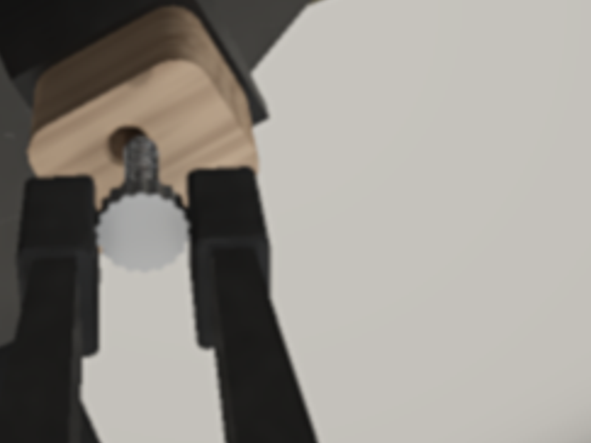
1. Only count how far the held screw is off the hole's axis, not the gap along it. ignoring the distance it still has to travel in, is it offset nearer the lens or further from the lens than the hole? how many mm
nearer the lens, 2.5 mm

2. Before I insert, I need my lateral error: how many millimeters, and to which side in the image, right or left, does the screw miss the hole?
1.9 mm, right

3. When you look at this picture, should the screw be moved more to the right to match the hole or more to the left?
left
